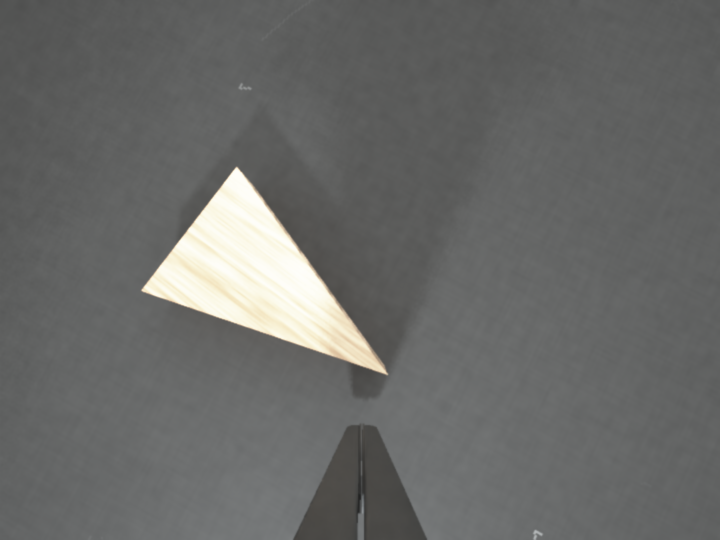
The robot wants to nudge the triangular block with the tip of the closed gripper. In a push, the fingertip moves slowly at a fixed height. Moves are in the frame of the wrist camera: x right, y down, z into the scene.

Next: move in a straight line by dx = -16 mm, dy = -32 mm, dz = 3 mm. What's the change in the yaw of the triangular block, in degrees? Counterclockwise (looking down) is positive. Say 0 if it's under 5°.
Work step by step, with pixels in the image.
The push goes from (361, 431) to (315, 333).
In the image, it goes mostly up.
The center of mass is at (262, 278).
The push's line passes right of the center of mass.
Pushing up, right of the center of mass, turns it counterclockwise.
Answer: 9
